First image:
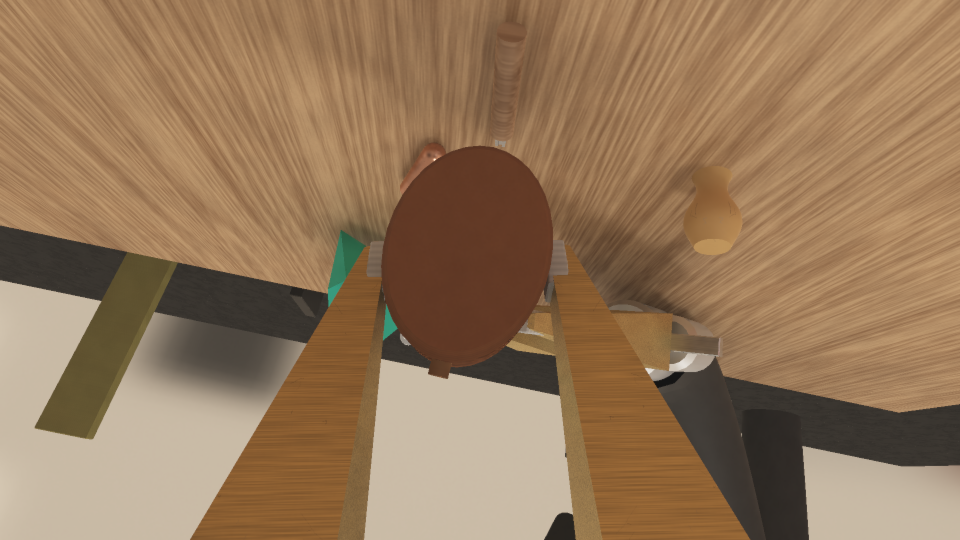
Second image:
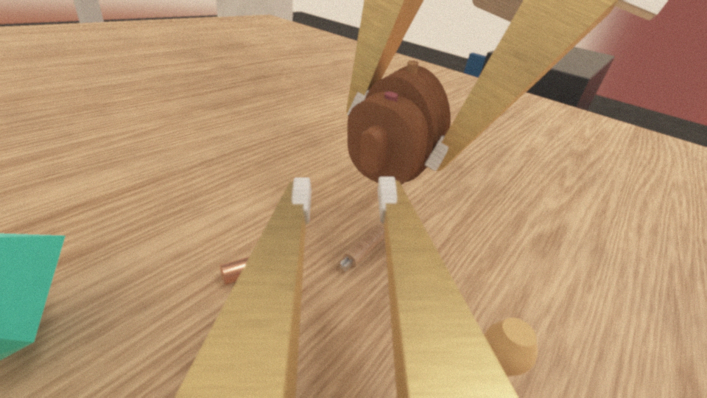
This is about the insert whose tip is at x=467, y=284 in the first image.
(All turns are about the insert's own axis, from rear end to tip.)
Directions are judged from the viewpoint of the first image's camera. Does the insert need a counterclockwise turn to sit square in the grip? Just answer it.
Yes
